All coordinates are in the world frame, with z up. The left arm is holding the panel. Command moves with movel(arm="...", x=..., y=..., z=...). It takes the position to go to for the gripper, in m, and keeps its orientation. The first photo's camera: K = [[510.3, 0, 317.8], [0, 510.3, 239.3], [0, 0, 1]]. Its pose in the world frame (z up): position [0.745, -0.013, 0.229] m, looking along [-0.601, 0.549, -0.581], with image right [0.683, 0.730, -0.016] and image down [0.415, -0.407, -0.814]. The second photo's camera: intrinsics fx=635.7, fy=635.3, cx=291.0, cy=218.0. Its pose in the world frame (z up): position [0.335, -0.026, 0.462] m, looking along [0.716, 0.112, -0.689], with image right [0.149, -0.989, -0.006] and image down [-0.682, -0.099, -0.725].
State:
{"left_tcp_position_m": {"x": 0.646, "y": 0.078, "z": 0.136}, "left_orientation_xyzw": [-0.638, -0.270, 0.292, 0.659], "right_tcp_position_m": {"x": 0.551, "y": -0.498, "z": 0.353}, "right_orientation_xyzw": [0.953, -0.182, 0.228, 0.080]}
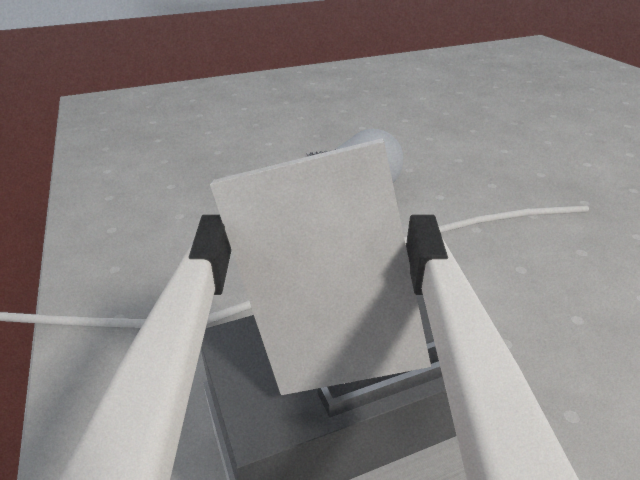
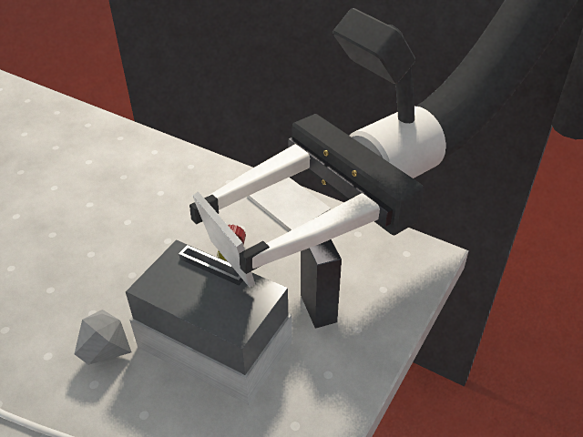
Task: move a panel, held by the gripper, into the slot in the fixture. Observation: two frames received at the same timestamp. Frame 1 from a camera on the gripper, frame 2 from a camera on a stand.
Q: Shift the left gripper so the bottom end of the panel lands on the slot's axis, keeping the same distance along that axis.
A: movel(arm="left", x=0.650, y=0.096, z=0.136)
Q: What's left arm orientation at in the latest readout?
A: [-0.638, -0.270, 0.292, 0.659]
